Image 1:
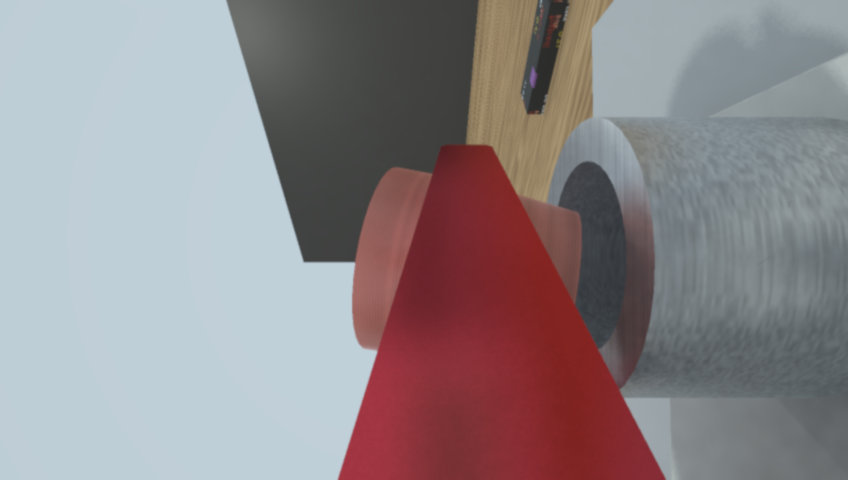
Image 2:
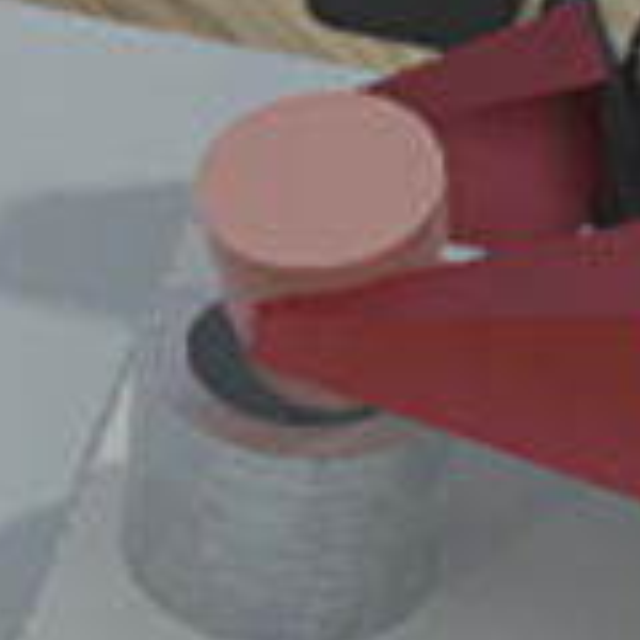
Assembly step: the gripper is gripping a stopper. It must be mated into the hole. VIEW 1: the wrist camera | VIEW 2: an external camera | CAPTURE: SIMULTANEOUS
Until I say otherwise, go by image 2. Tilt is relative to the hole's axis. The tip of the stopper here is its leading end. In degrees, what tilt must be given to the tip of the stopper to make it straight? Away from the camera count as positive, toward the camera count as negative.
-9.8°
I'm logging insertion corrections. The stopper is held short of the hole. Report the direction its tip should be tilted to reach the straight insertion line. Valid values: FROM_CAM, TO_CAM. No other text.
TO_CAM
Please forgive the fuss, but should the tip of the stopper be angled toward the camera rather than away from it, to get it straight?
Yes
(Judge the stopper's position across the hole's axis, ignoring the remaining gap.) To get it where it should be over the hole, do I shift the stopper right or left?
left
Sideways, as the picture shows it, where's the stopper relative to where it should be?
Too far right
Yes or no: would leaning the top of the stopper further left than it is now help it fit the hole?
no
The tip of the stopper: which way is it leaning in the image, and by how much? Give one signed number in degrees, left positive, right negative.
-10.4°
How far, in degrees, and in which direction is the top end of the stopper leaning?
10.4° to the left
